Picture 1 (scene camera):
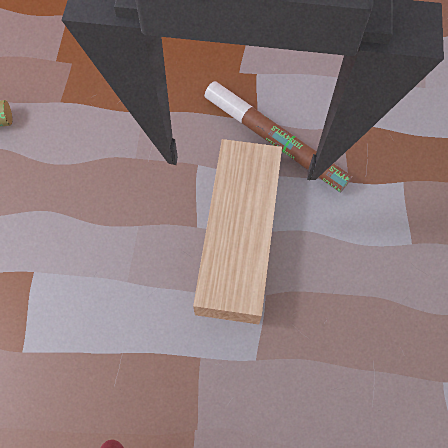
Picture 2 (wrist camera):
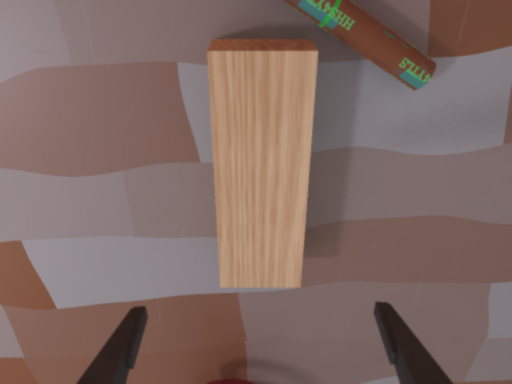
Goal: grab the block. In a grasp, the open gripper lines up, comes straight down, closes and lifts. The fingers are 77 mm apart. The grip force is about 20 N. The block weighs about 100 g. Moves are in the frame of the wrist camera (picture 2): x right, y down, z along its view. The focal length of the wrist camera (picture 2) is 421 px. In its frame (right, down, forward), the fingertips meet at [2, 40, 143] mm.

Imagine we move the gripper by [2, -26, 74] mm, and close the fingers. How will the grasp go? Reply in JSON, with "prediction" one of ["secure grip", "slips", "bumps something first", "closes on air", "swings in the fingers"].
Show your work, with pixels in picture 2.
Open fingertips: [188, 220] and [337, 217]
Their height above the table: 30 mm
Way in: clear.
Between the pads: nothing. They close 4 mm short of it.
Answer: {"prediction": "closes on air"}
